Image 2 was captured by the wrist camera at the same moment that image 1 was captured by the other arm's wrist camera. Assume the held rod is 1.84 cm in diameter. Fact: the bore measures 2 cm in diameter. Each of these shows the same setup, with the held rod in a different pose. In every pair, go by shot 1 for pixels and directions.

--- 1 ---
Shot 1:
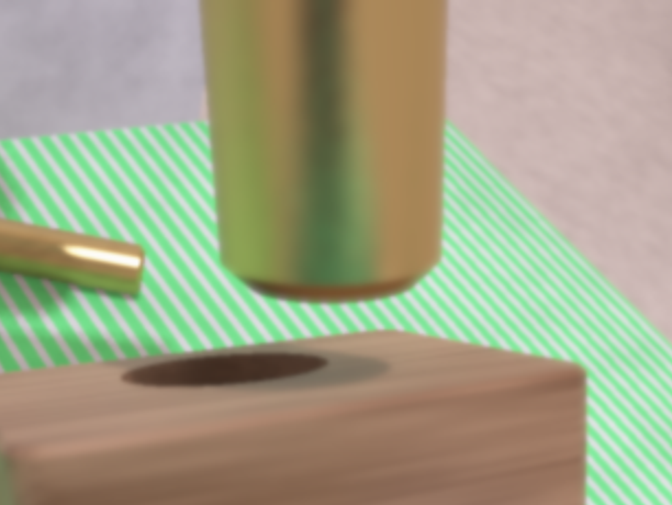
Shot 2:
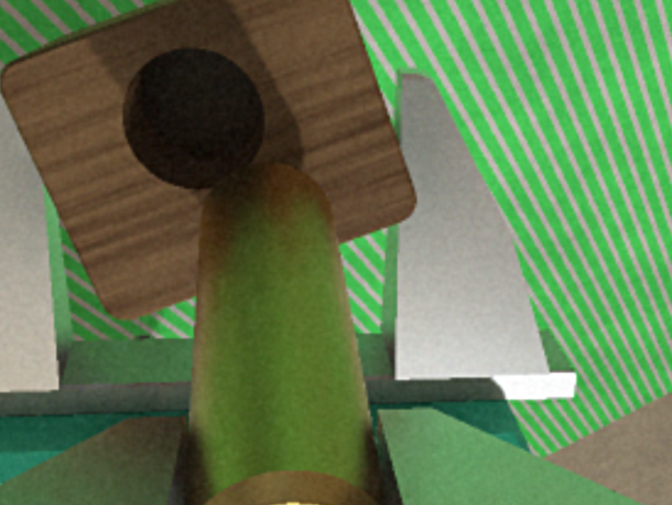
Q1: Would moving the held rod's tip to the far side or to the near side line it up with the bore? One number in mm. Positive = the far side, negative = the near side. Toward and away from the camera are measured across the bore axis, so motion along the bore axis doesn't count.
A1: 12.2
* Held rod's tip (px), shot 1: (332, 280)
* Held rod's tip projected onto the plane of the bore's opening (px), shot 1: (339, 381)
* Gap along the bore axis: 8.6 mm

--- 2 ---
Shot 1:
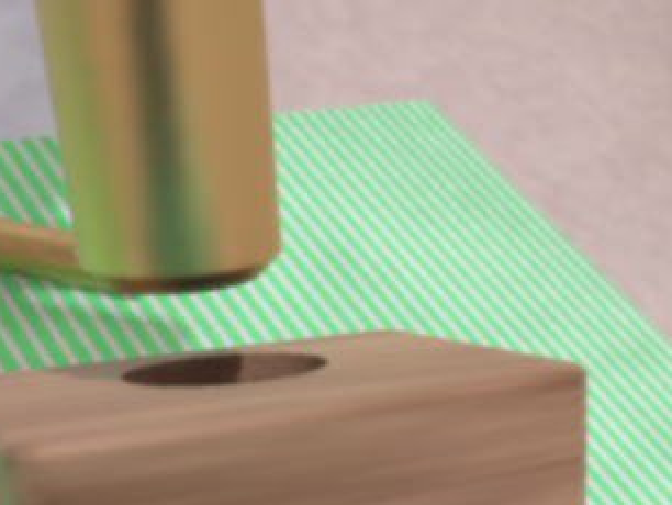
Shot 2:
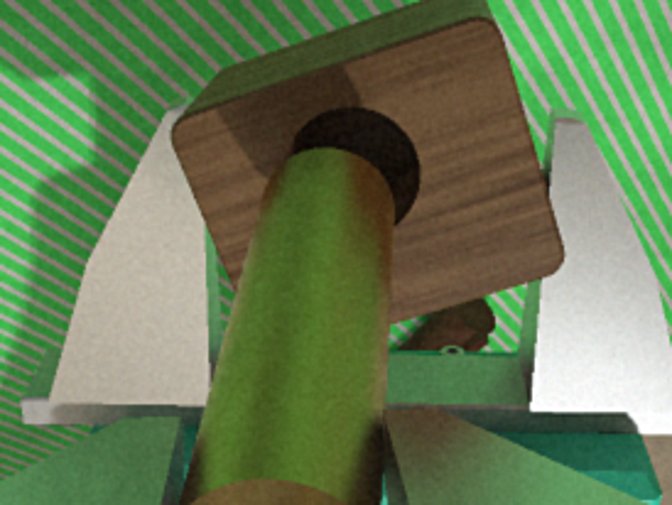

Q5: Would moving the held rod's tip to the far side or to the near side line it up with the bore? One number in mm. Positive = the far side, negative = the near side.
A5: 1.6
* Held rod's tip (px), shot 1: (185, 275)
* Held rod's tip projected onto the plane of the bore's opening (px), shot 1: (196, 373)
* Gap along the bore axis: 9.0 mm

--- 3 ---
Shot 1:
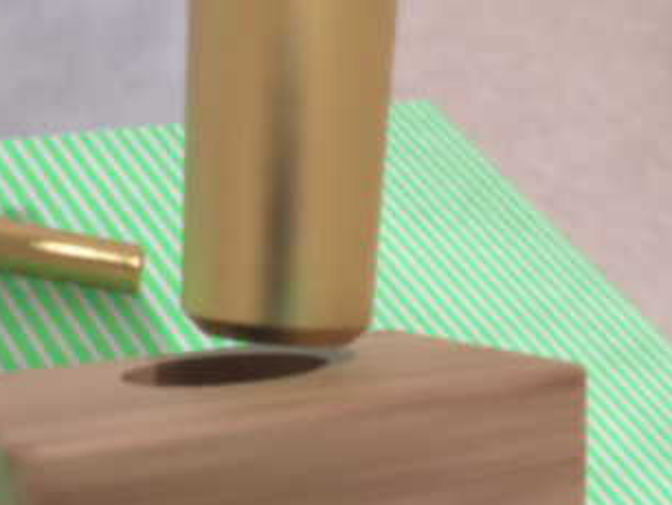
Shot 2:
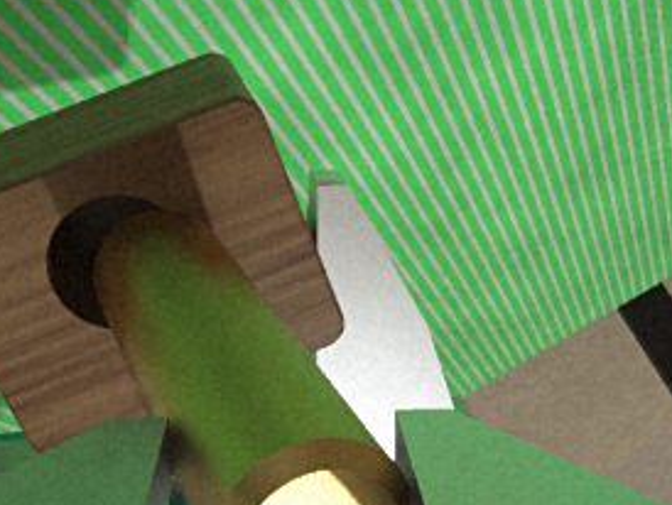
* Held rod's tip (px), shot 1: (276, 336)
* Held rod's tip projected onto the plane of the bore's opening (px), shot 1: (279, 364)
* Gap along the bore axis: 2.7 mm
